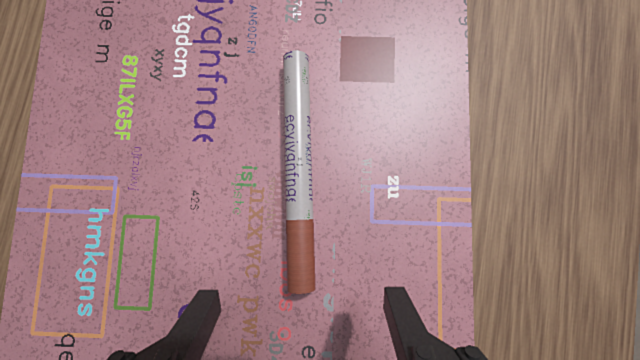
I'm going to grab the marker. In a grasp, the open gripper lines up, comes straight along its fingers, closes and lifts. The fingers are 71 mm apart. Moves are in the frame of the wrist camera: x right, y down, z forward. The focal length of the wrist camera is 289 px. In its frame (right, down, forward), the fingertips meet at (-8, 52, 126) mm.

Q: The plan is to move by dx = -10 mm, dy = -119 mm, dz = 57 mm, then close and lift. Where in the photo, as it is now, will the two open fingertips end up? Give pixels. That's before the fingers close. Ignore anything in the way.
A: (235, 74) and (348, 71)

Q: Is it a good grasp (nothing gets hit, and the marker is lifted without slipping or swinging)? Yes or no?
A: Yes
